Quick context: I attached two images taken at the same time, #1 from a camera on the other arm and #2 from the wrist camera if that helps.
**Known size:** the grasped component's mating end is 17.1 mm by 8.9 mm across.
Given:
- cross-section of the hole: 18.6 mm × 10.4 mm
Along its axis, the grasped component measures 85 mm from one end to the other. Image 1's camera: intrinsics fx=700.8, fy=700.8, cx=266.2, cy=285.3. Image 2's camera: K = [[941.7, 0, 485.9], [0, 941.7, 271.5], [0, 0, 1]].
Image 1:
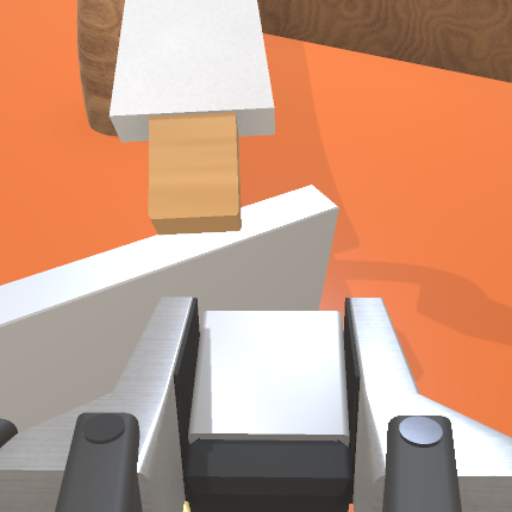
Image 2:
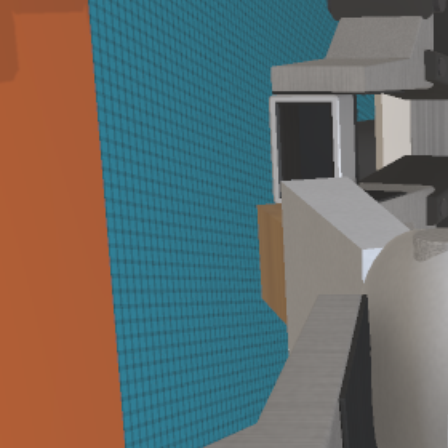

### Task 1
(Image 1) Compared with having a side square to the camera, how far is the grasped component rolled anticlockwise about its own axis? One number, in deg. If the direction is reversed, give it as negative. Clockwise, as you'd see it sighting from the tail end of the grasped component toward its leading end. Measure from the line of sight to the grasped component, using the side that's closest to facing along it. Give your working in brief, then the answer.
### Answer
Across its leading end, its midline runs from [154, 227] to [238, 223]
Square to the camera, that would run from [154, 225] to [238, 225]
So it's rolled about 6° clockwise
Answer: -6
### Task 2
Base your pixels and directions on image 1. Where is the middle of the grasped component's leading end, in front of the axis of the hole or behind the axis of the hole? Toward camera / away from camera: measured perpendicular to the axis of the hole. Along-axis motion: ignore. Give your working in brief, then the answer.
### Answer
Leading end at [196, 225], hole at [272, 336]
Gap along the axis ≈ 27.3 mm
Pushed straight in, it lands at [181, 335]
Its miss has a component of 6.0 px away from the viewer
Scale that way ≈ 3.7 px/mm
Offset = 6.0 / 3.7 = 1.6 mm
Answer: Behind
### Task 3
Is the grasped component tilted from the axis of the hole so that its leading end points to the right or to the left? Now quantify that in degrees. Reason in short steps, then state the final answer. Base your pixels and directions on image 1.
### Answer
Leading end at [196, 225]
30 mm back along its center line: [194, 89]
If it were straight, that would be at [209, 134]
The difference has a component of 15.2 px to the left
At about 4.67 px/mm, that's 15.2 / 4.67 = 3.3 mm
Its tail end leans asin(3.3 / 30) = 6° that way, so its leading end points to the right
Answer: Right, 6 degrees
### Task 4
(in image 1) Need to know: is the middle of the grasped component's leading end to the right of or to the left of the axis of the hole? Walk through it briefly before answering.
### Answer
Leading end at [196, 225], hole at [272, 336]
Gap along the axis ≈ 27.3 mm
Pushed straight in, it lands at [181, 335]
Its miss has a component of 91.6 px to the left
Scale that way ≈ 5.96 px/mm
Offset = 91.6 / 5.96 = 15.4 mm
Answer: Left
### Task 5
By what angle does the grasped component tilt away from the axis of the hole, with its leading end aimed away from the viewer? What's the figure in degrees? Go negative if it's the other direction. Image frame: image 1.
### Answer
26
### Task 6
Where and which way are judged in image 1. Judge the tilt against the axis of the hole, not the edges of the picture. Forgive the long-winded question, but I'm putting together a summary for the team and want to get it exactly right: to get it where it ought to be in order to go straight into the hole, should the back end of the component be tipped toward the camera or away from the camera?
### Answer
Away
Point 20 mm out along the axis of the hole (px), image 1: [275, 252]
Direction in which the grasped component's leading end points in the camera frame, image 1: [0.04, 0.96, -0.28]
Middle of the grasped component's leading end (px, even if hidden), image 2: [282, 248]
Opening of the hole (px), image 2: [305, 150]
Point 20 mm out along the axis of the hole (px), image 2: [285, 159]
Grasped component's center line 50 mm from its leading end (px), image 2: [379, 329]
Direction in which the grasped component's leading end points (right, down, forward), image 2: [-0.45, -0.24, 0.86]
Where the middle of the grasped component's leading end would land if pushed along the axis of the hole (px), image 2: [309, 224]
